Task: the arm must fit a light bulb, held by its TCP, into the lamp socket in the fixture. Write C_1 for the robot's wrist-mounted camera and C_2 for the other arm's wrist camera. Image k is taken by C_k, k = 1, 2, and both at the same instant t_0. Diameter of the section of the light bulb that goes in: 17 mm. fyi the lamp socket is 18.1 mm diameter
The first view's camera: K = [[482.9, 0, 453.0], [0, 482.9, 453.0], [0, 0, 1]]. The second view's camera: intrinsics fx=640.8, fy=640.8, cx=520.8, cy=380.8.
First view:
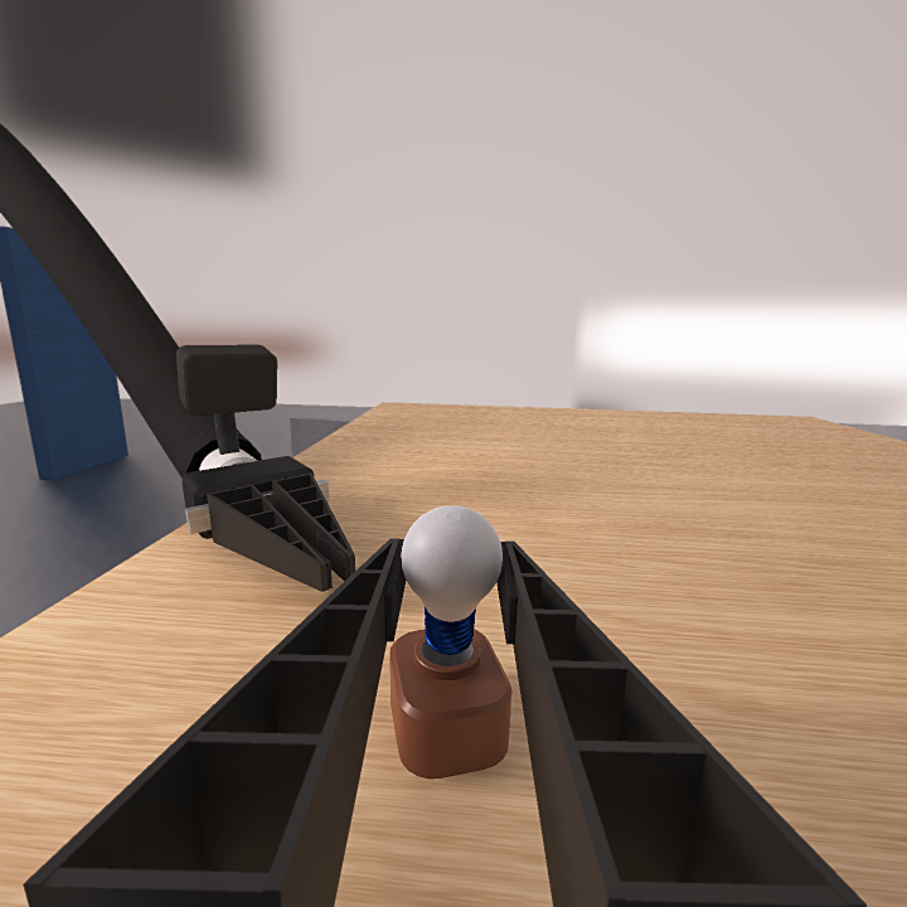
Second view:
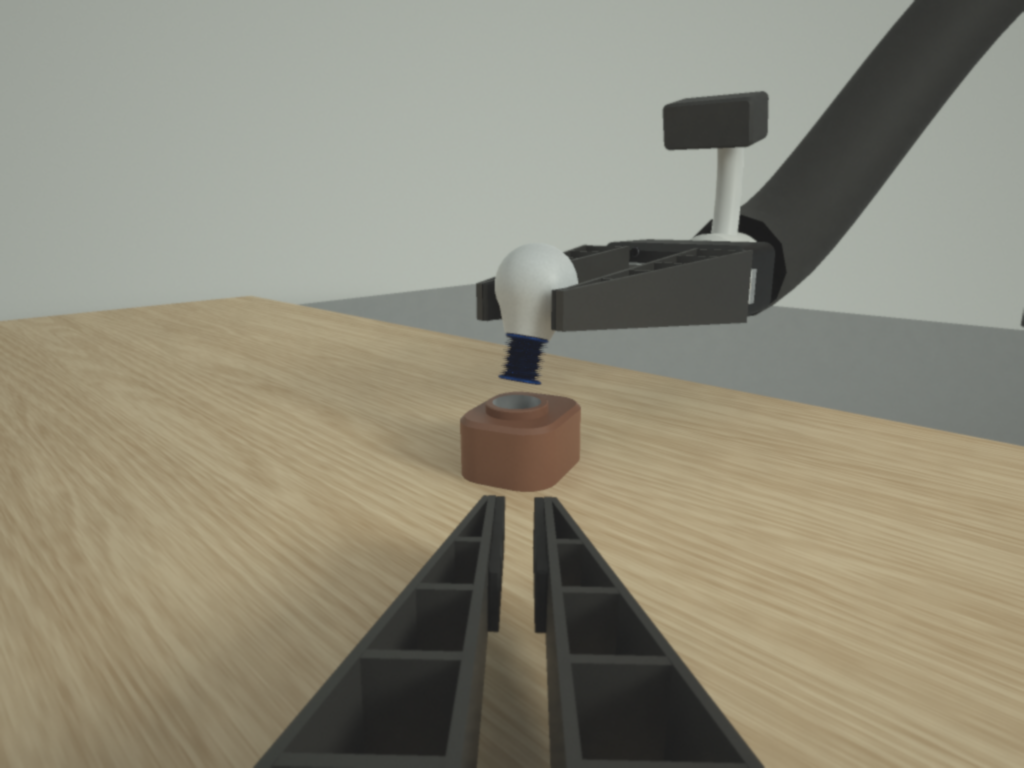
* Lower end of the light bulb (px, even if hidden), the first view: [449, 635]
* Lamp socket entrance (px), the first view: [447, 648]
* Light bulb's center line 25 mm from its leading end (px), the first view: [451, 582]
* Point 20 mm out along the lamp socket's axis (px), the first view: [448, 597]
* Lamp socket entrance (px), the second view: [516, 401]
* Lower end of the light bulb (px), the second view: [519, 381]
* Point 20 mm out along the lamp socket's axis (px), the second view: [516, 349]
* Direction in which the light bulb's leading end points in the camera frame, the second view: [-0.17, 0.98, 0.03]
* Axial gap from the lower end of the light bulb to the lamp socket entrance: 7.2 mm
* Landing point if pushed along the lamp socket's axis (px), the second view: [519, 400]
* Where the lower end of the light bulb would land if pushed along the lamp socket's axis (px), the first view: [448, 653]
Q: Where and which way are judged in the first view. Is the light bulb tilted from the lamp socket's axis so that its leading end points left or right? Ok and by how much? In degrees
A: 0 degrees
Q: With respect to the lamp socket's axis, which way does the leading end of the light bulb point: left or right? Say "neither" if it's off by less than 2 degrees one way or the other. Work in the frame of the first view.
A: neither
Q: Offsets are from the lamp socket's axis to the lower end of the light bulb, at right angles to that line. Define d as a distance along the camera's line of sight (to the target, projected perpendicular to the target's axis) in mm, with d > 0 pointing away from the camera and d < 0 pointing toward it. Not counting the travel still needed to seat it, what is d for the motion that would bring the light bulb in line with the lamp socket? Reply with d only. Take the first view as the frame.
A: 2.3
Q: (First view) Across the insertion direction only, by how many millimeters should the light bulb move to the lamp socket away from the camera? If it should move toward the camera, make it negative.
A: +2.3 mm
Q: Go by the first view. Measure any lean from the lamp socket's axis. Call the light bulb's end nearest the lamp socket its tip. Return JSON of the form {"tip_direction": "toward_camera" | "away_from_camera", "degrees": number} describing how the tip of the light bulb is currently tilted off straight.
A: {"tip_direction": "away_from_camera", "degrees": 17}
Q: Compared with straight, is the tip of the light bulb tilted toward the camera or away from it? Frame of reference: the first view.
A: The tip is tilted 17° away from the camera.
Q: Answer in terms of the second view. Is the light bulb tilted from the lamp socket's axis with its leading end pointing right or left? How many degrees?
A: 10 degrees left
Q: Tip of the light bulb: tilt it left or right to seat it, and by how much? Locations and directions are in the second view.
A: Right by 10°
